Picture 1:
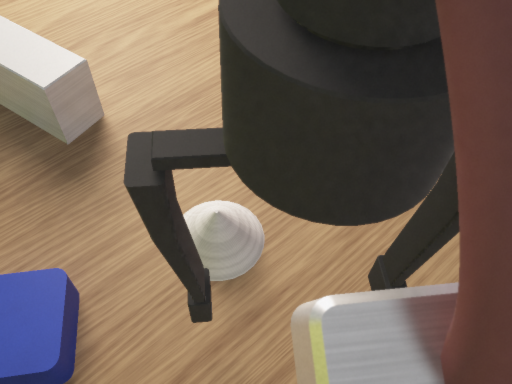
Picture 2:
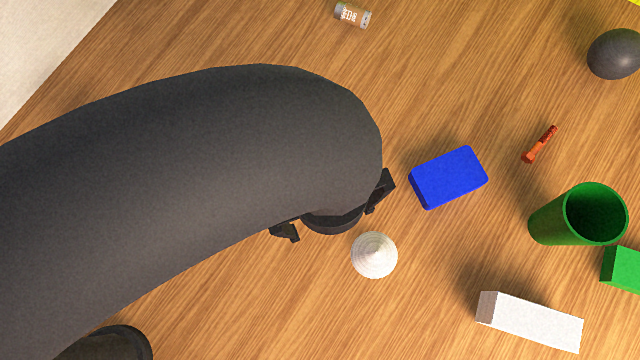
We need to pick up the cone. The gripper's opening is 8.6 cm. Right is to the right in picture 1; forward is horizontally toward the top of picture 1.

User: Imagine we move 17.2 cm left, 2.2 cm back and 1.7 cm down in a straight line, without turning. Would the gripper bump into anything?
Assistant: Yes
